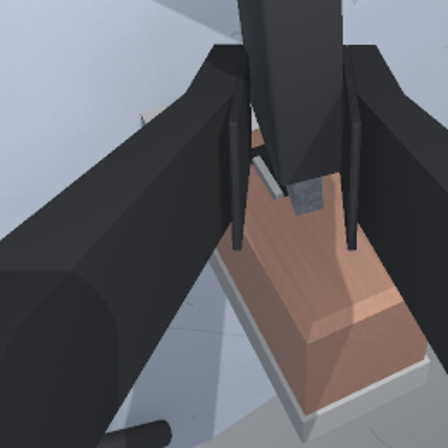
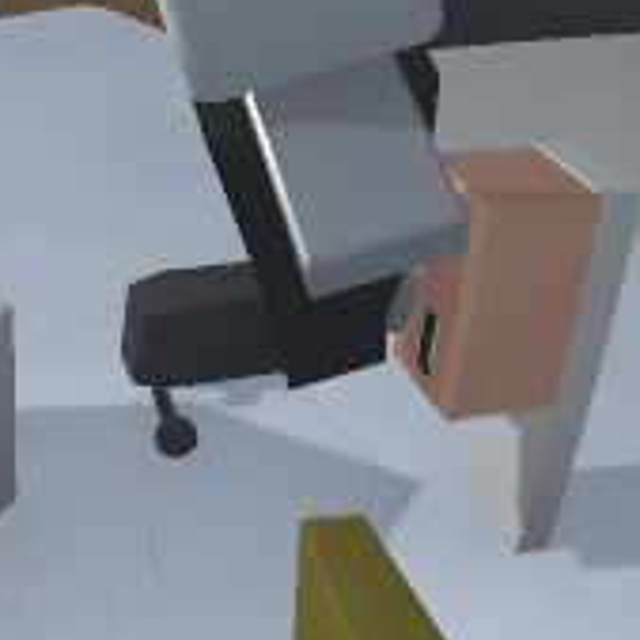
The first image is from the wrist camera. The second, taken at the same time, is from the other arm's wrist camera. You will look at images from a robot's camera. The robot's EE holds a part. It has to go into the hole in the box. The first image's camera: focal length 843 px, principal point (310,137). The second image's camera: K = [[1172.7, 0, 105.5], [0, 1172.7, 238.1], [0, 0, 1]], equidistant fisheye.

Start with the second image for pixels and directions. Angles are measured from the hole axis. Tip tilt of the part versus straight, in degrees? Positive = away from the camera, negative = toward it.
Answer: +3°
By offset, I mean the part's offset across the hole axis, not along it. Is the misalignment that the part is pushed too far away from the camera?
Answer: No
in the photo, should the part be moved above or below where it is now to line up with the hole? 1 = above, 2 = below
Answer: 2
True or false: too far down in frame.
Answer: False
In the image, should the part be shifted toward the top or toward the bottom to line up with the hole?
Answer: Toward the bottom
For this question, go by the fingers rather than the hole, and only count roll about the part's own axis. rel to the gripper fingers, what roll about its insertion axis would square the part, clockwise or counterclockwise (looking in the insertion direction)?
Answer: clockwise
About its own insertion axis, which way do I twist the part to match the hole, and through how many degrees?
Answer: Counterclockwise, through 11 degrees.
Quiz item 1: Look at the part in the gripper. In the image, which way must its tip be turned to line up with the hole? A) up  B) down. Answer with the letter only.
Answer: B
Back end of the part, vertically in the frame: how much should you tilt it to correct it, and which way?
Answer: 2°, up
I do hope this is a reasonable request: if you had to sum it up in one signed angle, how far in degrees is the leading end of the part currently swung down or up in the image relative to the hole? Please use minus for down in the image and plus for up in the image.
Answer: +2°
